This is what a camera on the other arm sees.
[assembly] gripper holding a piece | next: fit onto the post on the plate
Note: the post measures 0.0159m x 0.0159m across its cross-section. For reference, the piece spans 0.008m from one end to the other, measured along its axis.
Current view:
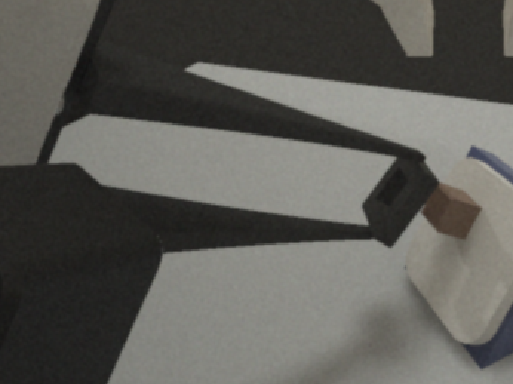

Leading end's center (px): (406, 199)
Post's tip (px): (435, 205)
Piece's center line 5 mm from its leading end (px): (396, 193)
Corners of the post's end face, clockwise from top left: (435, 184), (451, 199), (435, 228), (420, 211)
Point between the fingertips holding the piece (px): (403, 195)
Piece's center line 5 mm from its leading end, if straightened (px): (396, 196)
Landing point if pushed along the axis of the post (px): (432, 207)
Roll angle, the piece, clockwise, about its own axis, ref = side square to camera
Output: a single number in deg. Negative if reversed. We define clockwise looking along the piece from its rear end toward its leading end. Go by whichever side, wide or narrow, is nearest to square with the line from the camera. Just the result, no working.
13
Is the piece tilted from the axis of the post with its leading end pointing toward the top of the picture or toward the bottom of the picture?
Down
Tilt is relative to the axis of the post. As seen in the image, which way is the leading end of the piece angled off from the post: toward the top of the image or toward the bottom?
bottom
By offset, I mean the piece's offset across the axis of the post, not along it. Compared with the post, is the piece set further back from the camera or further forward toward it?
Further back
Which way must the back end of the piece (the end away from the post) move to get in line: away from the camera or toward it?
Toward it
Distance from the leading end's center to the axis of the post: 2.3 mm
